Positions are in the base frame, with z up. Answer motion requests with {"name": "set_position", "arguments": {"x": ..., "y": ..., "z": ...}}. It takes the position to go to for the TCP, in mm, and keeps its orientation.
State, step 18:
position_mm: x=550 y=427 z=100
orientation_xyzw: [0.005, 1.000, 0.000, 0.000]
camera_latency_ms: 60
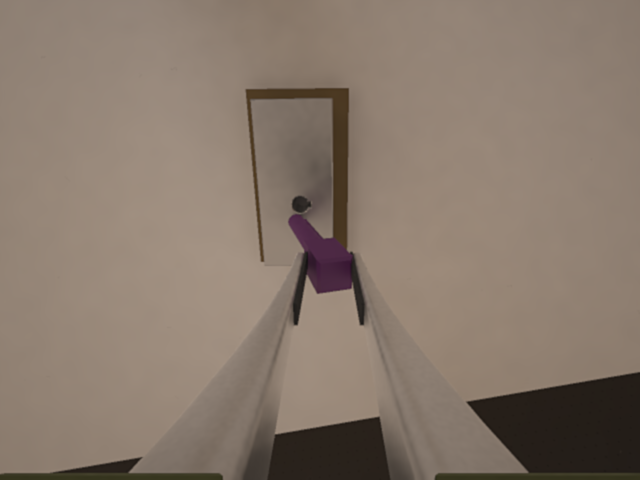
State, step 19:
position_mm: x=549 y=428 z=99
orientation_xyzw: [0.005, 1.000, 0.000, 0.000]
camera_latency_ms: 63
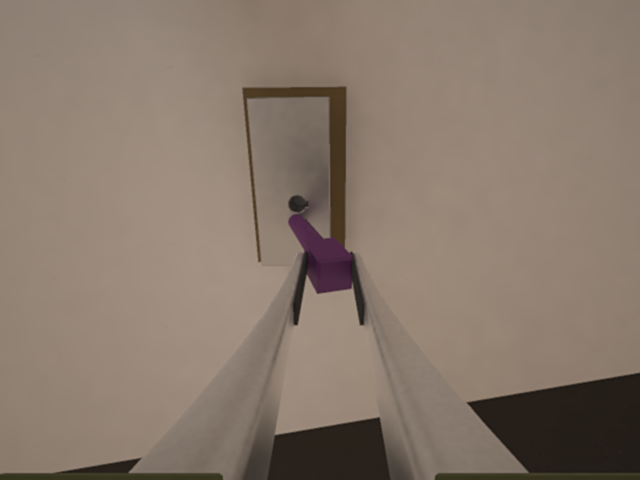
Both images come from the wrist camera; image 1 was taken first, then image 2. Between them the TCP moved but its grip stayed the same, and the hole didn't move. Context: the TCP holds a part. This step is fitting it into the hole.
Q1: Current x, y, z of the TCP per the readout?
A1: x=549 y=428 z=99

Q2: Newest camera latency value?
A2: 63 ms
